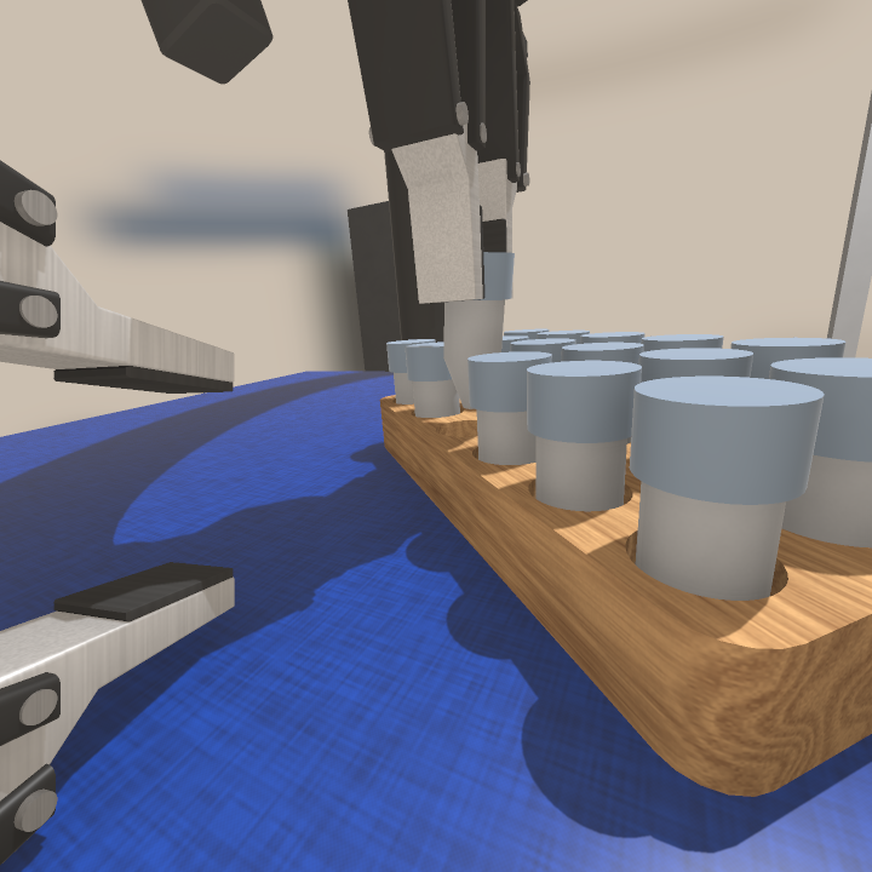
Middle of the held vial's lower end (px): (469, 406)
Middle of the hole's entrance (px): (467, 427)
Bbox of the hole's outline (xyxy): [436, 420, 499, 437]
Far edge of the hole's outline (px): (467, 420)
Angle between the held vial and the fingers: 7.4°
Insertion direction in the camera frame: [0.07, 0.96, 0.28]
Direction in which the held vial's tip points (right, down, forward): [-0.01, 0.93, 0.38]
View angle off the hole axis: 74.6°
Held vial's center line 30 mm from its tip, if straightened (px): (466, 327)
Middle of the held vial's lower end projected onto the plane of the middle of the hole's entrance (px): (470, 429)

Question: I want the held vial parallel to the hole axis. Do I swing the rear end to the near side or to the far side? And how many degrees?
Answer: Far side, 5.6°

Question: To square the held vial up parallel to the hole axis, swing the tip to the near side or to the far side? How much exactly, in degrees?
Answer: Near side, 5.6°

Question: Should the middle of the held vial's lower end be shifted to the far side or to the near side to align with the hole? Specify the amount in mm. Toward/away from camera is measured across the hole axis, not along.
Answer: Far side, 2.1 mm

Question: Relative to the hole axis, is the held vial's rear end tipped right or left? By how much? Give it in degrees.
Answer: Right, 4.8°

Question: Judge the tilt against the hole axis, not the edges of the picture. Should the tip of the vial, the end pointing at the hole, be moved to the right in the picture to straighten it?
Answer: Yes

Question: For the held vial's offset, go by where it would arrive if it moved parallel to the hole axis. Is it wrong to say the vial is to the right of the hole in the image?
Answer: No

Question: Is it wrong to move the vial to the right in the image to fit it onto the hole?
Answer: Yes
